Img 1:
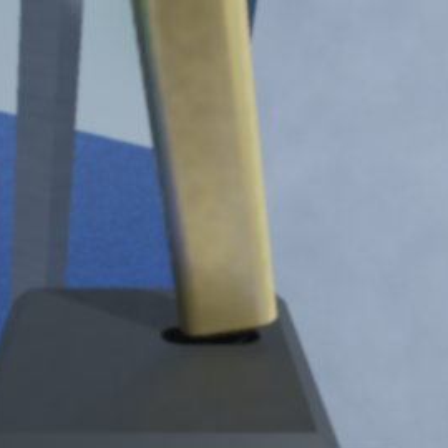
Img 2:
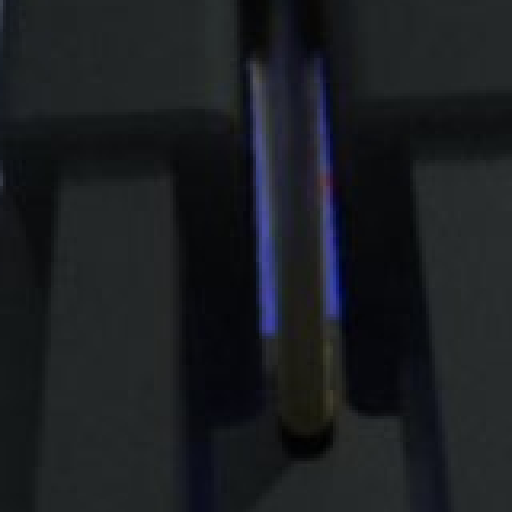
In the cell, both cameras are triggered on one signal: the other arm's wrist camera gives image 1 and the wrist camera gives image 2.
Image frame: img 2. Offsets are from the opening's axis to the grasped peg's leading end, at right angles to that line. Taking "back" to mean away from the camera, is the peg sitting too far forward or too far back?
too far back
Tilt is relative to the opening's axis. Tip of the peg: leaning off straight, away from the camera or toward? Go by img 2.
Away
